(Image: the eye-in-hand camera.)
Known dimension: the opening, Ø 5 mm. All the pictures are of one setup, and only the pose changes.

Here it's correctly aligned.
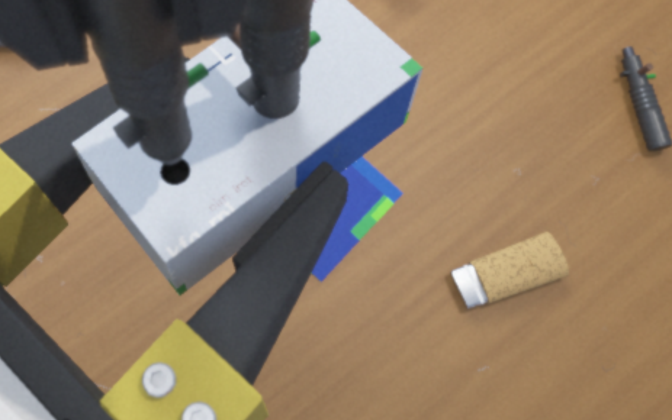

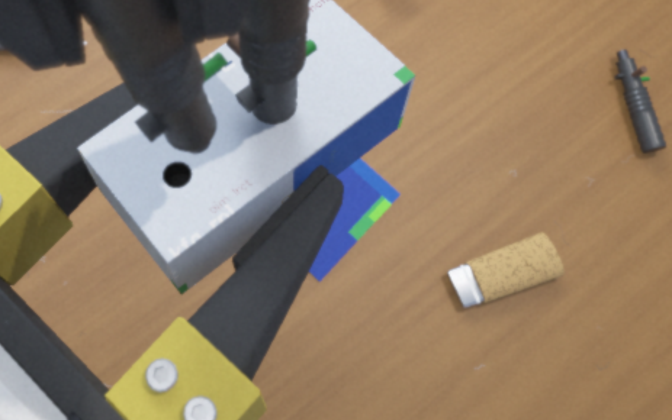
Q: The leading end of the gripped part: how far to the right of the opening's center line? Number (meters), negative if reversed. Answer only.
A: 0.0043
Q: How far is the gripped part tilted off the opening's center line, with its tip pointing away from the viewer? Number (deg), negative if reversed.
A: 1
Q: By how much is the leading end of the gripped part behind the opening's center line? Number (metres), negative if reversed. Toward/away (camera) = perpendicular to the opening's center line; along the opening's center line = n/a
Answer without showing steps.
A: -0.0010
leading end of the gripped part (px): (196, 140)
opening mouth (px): (177, 174)
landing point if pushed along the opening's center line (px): (203, 173)
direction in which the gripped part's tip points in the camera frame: [0.22, 0.39, 0.89]

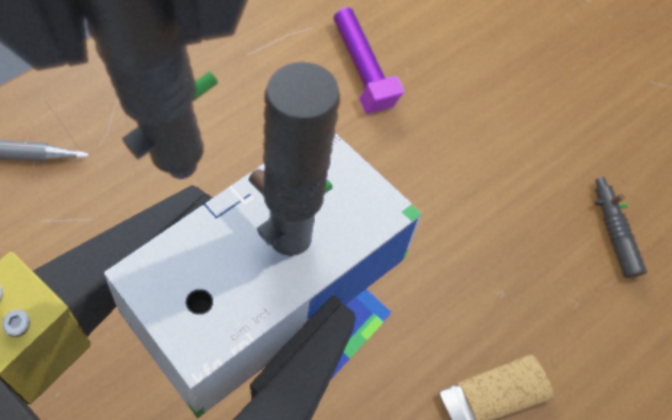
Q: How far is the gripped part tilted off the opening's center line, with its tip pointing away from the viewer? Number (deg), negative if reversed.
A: 2
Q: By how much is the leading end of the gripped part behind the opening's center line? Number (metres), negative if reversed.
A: 0.0091
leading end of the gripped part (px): (182, 166)
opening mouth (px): (199, 301)
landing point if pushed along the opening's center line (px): (194, 254)
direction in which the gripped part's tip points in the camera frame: [0.17, 0.50, 0.85]
